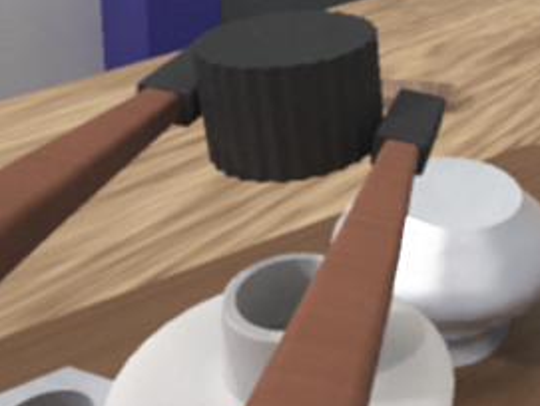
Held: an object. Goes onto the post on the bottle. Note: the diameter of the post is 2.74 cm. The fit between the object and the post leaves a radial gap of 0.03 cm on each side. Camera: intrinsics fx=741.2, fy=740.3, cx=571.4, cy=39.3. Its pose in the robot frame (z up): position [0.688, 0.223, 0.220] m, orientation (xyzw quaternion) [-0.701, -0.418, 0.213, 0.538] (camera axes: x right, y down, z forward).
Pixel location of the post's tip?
(294, 292)
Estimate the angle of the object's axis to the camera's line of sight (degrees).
64
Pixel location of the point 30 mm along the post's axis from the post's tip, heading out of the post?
(298, 165)
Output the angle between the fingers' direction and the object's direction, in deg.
90
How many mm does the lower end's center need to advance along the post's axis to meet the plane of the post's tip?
30.9 mm
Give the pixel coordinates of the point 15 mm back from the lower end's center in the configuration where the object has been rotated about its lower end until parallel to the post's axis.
(302, 73)
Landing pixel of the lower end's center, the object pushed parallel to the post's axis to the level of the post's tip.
(296, 266)
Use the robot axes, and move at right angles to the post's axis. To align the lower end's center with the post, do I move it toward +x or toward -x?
+x
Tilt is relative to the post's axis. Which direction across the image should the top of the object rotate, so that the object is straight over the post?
Right
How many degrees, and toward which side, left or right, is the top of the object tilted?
7 degrees, left
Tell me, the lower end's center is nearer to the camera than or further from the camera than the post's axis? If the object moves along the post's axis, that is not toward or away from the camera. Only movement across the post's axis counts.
further
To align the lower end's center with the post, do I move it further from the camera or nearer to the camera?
nearer
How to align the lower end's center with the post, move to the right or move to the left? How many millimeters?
0.2 mm left
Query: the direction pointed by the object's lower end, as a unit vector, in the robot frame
[0.08, 0.11, -0.99]
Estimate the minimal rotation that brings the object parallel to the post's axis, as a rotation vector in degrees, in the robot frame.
[-7, 4, 0]
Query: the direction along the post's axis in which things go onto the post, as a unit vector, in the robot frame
[0.00, 0.00, -1.00]
